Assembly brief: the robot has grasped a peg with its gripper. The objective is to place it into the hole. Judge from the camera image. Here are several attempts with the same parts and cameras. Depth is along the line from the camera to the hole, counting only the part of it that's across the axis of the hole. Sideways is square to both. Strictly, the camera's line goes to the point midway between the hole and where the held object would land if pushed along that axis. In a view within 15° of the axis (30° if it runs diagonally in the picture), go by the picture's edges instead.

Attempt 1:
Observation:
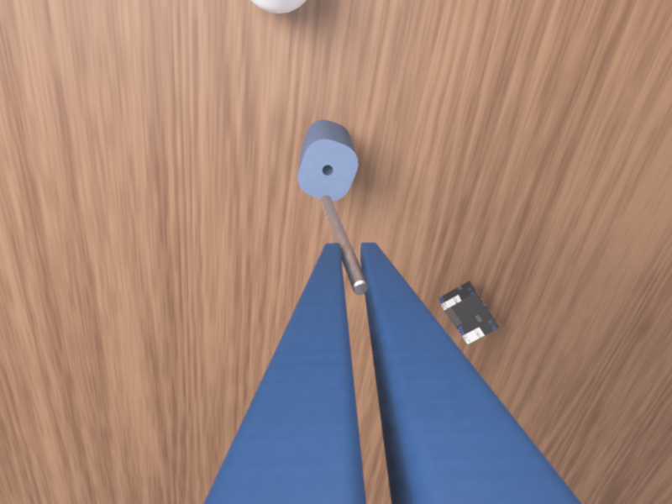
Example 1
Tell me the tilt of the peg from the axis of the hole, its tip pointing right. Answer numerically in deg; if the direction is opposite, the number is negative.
-8

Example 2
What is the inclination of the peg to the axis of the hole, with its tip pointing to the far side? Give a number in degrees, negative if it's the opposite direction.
-2

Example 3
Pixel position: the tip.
(325, 199)

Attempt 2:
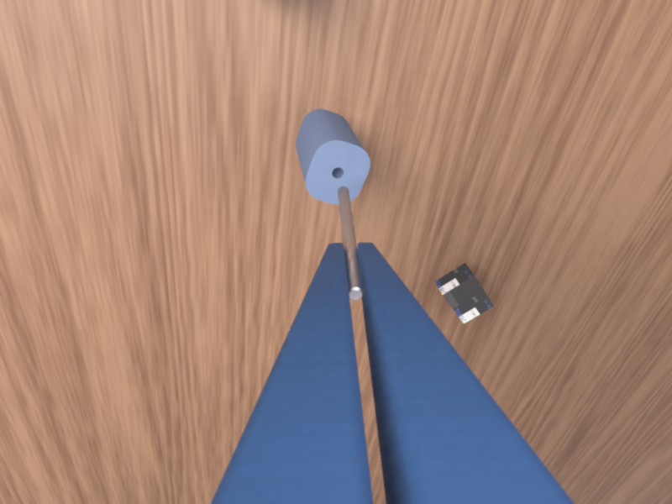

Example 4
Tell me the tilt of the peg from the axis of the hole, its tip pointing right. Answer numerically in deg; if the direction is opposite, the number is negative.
7

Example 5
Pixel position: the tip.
(343, 190)

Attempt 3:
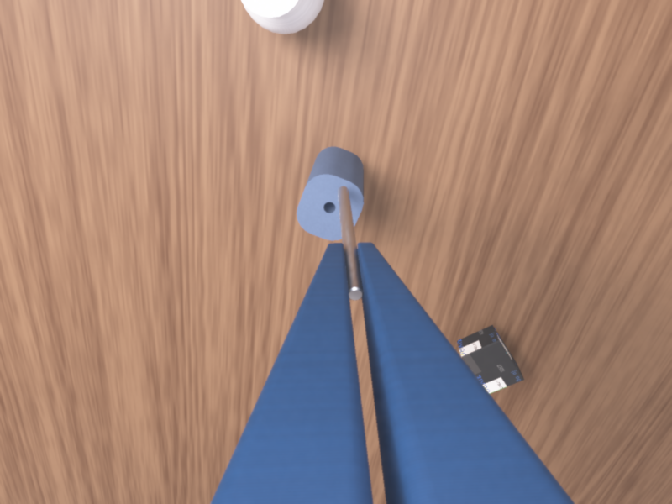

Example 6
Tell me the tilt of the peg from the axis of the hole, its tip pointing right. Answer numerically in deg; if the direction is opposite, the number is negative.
-7

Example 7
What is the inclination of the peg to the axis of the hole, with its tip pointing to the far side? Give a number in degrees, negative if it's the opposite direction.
-6

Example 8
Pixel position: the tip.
(343, 190)

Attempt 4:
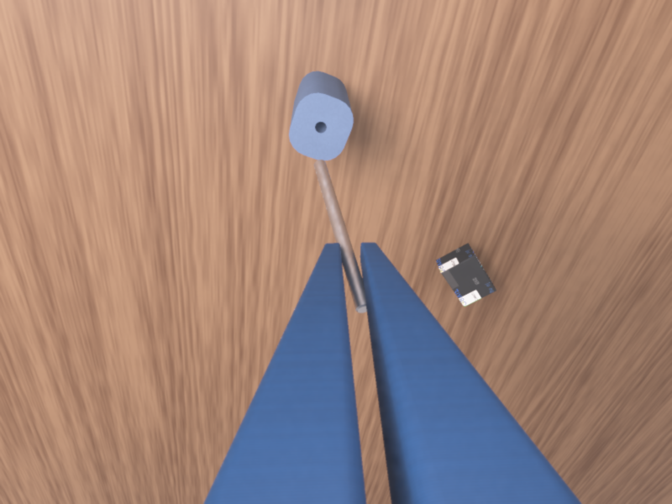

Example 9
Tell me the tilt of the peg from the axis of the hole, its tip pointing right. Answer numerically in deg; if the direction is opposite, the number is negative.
-11

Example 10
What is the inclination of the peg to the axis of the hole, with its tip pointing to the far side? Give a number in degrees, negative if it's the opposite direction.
-19

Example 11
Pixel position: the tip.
(319, 163)

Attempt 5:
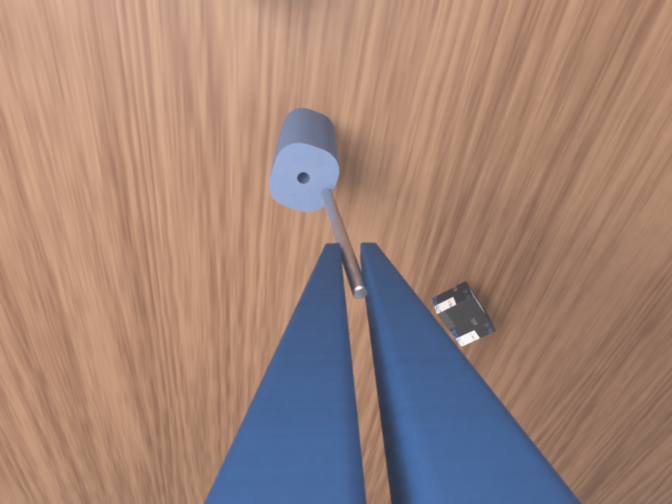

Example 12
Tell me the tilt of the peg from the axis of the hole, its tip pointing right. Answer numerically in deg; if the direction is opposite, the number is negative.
-7

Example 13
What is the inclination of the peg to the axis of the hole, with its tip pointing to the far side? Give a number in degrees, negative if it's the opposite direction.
1

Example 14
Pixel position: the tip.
(326, 192)

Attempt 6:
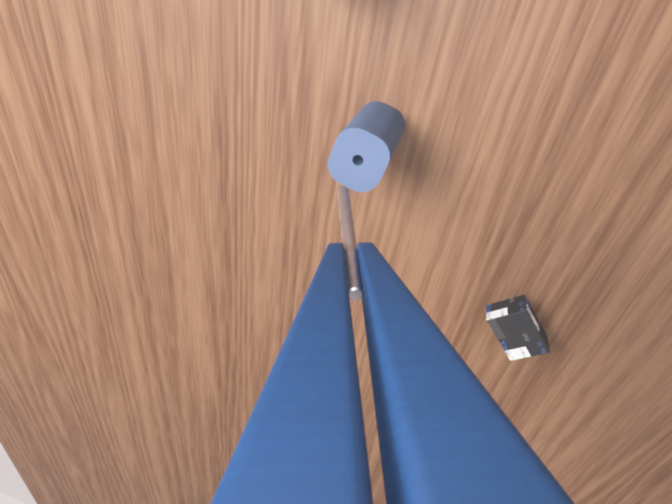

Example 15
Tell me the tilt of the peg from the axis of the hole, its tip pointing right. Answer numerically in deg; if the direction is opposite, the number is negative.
-18

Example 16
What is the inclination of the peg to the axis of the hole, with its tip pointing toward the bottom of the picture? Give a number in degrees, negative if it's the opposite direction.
-1

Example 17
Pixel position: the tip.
(343, 190)

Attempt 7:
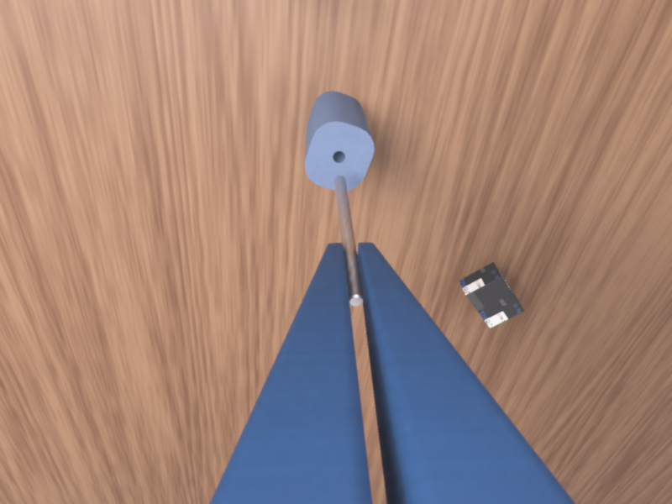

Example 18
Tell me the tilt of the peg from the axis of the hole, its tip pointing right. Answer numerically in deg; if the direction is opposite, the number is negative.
-1

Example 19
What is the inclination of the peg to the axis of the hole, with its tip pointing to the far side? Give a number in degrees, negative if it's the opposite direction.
-7

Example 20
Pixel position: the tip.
(339, 179)

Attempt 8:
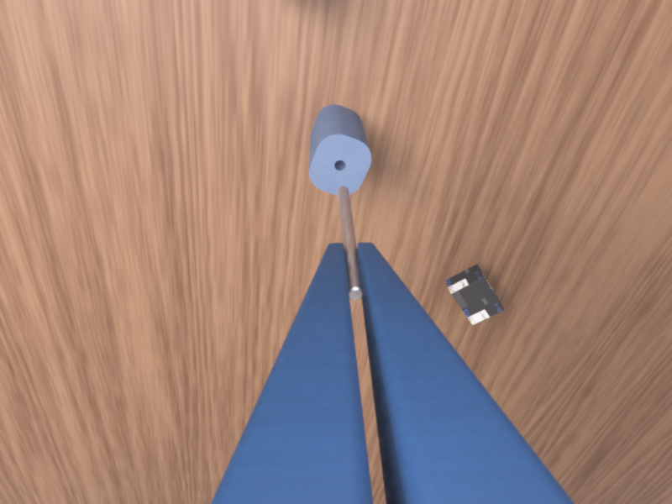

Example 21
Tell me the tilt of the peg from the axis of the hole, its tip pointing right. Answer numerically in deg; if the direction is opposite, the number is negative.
0

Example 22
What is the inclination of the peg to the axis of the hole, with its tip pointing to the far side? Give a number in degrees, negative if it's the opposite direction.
0

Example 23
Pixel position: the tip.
(343, 190)
